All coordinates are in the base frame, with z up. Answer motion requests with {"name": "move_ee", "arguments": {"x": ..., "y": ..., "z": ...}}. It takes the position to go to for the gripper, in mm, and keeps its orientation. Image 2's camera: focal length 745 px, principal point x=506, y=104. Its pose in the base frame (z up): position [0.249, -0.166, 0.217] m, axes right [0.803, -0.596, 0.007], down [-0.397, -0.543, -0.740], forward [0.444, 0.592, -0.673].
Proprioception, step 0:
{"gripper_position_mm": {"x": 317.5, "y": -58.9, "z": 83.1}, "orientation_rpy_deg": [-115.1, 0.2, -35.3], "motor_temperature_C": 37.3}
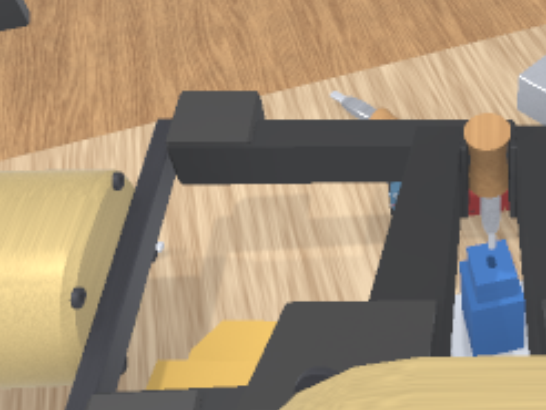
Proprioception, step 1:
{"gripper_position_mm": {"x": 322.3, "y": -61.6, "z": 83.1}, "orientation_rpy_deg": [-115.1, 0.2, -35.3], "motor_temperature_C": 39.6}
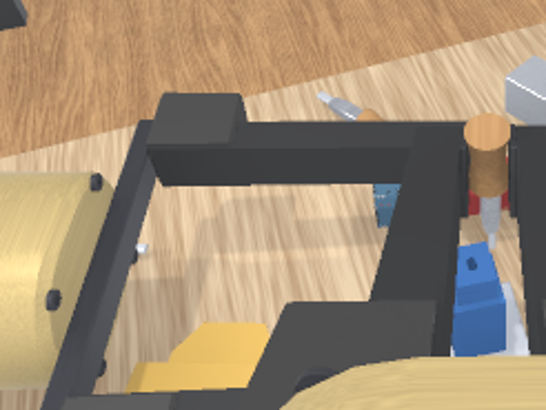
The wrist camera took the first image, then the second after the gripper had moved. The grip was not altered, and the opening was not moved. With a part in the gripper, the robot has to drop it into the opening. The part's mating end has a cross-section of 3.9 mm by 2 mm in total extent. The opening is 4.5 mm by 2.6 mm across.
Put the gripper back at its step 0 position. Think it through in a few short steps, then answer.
Now at {"x": 322.3, "y": -61.6, "z": 83.1}
Move by {"x": -4.8, "y": 2.7, "z": 0.0}
x: 322.3 - 4.8 = 317.5
y: -61.6 + 2.7 = -58.9
z: 83.1 + 0.0 = 83.1
Answer: {"name": "move_ee", "arguments": {"x": 317.5, "y": -58.9, "z": 83.1}}

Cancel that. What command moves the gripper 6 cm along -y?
{"name": "move_ee", "arguments": {"x": 322.3, "y": -121.6, "z": 83.1}}
